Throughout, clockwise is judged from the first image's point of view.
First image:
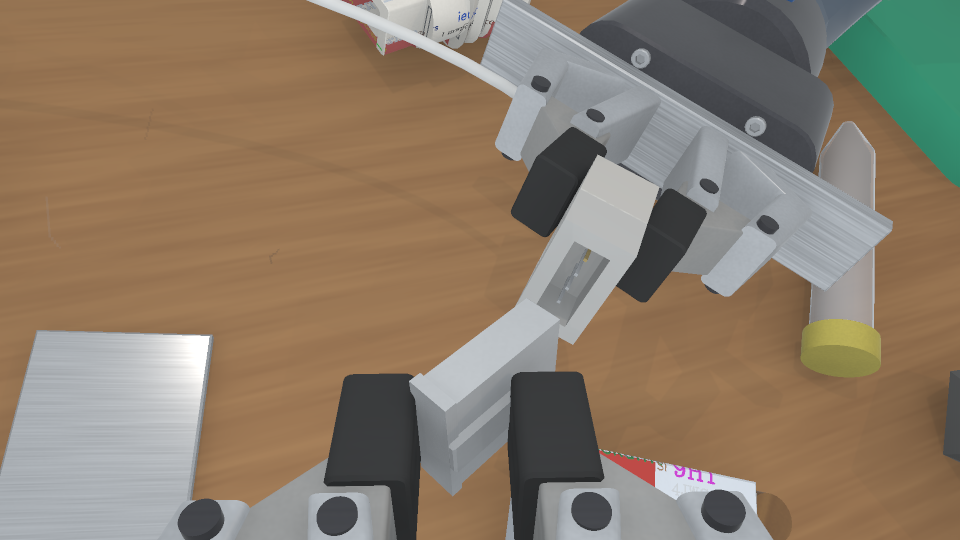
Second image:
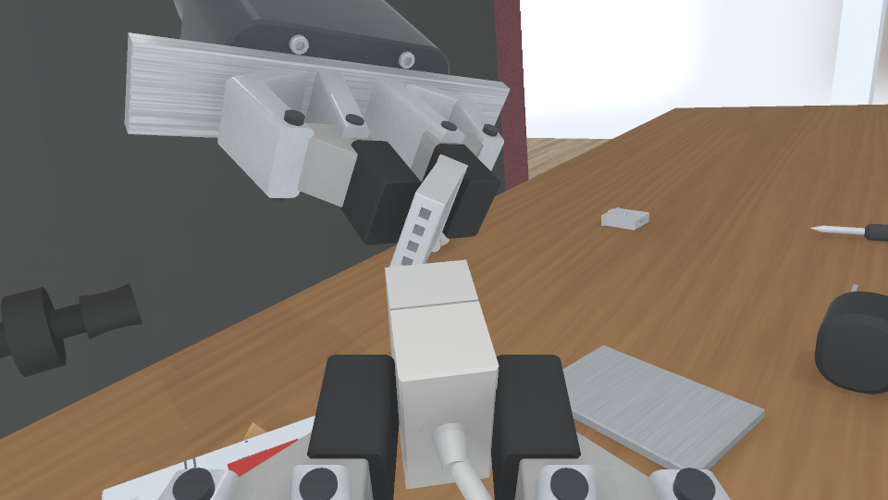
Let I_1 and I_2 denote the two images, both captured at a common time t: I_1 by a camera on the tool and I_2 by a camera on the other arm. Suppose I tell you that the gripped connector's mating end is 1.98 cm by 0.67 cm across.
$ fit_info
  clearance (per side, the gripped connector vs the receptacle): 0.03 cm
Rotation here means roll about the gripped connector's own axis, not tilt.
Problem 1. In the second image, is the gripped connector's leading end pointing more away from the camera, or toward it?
Toward
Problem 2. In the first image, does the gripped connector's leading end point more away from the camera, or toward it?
Away
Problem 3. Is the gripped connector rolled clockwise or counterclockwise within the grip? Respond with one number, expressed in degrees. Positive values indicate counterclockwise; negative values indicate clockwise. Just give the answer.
2
